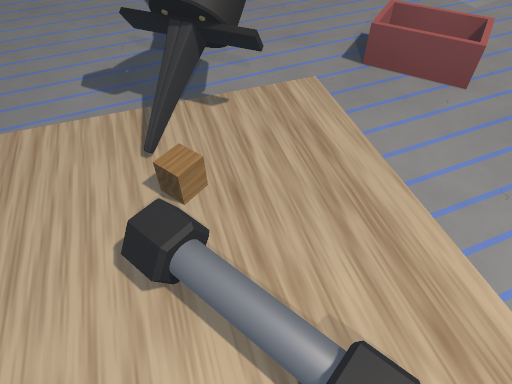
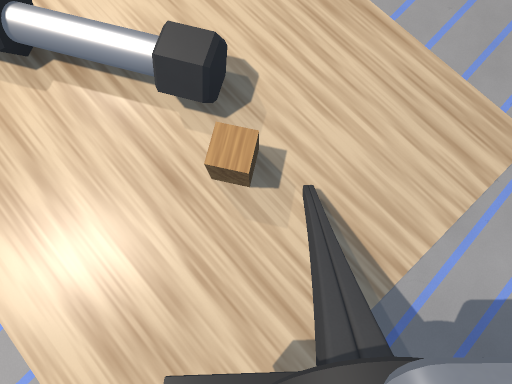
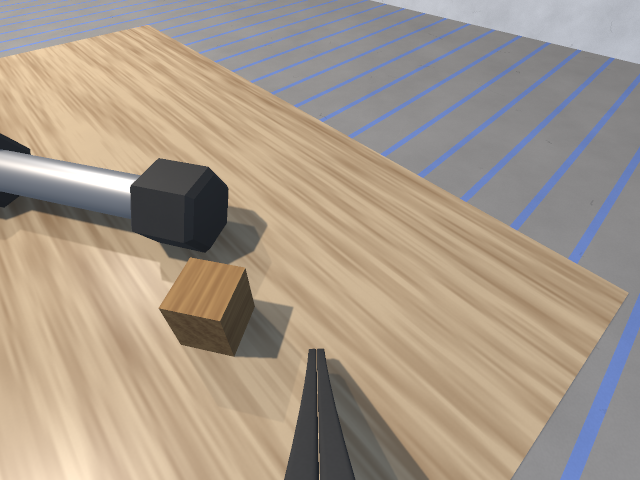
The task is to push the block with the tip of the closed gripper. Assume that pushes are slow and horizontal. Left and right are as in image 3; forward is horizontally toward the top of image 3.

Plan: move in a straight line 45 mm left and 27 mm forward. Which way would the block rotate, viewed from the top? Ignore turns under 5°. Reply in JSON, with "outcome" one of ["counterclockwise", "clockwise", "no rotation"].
{"outcome": "counterclockwise"}

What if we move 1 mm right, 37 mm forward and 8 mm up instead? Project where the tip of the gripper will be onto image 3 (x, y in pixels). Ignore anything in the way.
(319, 270)

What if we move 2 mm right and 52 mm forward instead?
(320, 256)
